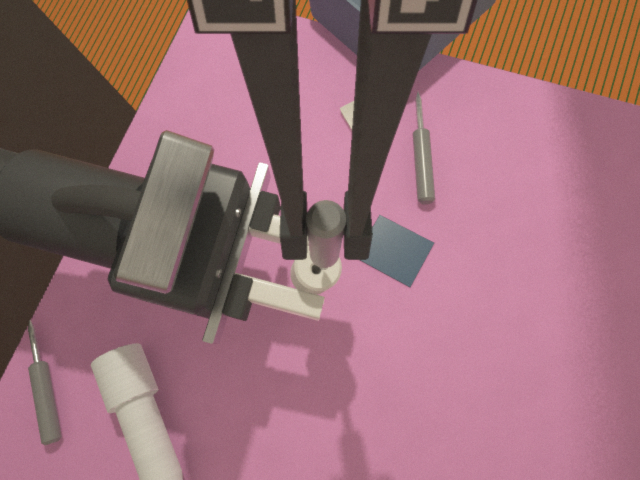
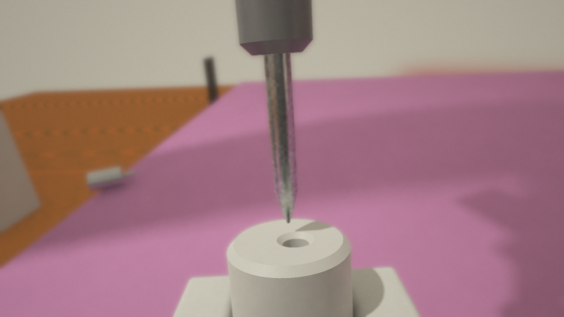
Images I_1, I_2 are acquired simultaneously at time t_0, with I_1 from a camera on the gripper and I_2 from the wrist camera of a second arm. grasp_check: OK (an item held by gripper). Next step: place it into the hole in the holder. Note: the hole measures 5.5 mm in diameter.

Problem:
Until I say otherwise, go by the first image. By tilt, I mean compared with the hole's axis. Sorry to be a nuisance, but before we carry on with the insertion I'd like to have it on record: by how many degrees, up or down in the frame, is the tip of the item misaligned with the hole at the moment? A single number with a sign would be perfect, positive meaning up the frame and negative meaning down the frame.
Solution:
-2°

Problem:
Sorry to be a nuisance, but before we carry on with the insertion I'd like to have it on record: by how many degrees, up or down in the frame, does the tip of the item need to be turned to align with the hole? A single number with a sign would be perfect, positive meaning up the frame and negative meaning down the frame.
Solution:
+2°

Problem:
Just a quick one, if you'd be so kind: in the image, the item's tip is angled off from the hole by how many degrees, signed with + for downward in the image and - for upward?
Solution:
+2°

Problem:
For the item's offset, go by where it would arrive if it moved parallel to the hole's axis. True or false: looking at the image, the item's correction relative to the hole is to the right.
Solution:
False

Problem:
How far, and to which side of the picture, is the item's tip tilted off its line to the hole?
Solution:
8° to the right

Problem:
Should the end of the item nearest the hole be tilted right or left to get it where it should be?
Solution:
left
